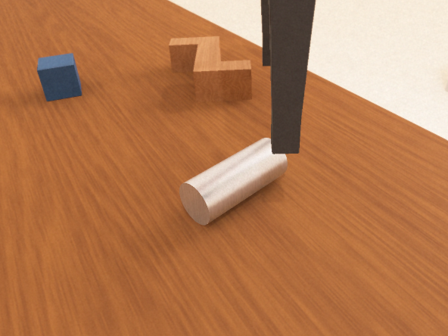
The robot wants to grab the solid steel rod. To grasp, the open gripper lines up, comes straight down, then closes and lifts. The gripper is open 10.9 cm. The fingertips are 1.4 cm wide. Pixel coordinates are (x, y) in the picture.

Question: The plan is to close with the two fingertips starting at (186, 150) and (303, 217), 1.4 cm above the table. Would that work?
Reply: Yes.
